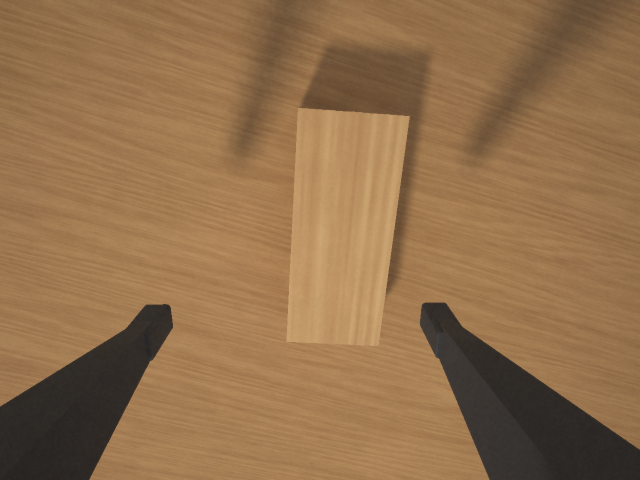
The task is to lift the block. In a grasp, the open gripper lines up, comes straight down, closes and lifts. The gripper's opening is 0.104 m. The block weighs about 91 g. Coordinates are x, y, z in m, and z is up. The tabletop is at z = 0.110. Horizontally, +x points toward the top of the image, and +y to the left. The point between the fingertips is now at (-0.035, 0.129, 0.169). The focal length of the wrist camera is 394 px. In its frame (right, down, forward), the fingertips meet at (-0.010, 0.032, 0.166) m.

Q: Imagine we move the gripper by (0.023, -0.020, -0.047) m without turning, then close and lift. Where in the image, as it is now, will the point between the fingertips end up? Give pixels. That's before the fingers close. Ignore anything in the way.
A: (338, 230)

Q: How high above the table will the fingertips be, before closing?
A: 0.012 m

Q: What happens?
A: It's held firmly, and lifts cleanly.
